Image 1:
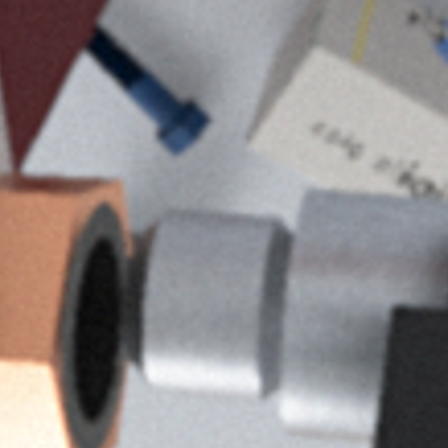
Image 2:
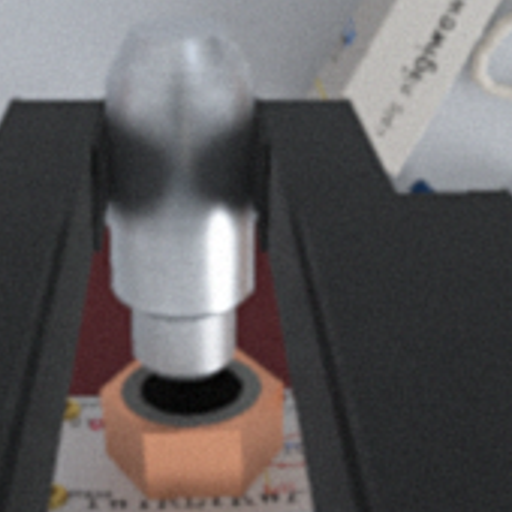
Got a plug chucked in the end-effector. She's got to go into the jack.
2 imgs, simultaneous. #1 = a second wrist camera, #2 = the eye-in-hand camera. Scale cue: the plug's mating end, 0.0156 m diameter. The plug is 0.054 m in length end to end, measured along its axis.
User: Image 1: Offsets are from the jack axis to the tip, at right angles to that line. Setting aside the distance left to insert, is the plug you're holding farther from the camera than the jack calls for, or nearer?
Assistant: Farther
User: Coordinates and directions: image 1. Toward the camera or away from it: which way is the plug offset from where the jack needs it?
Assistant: Away
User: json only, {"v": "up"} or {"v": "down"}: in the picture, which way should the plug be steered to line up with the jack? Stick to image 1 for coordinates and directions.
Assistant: {"v": "down"}
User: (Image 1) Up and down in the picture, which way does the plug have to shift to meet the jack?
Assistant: Down
